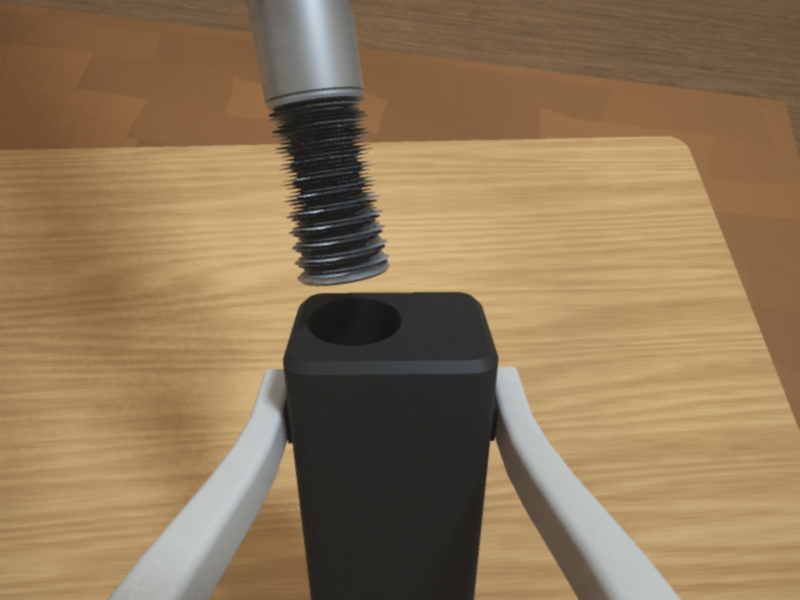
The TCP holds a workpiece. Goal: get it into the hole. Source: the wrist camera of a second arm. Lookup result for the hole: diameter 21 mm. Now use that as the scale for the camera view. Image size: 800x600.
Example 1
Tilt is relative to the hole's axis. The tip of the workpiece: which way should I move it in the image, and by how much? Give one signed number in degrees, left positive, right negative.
7°
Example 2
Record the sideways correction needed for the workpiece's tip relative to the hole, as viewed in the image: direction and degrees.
Left, 7°
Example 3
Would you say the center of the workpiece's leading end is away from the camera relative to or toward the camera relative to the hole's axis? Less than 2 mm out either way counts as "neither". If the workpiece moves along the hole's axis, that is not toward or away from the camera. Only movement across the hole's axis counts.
neither
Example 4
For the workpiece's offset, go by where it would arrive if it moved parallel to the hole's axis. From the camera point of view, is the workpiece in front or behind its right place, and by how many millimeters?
In front, 1 mm
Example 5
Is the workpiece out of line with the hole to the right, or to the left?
left
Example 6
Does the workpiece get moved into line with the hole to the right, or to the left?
right
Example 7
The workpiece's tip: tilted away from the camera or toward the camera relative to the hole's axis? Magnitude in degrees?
14° toward
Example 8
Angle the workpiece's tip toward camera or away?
away
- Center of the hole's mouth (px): (354, 320)
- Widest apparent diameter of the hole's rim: 94 px
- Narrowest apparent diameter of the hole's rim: 47 px
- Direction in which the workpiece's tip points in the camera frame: [0.14, 0.96, 0.24]
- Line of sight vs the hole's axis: 60°
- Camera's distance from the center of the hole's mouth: 12.2 cm
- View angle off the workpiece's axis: 79°
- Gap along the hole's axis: 12 mm
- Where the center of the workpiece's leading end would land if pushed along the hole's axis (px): (347, 323)
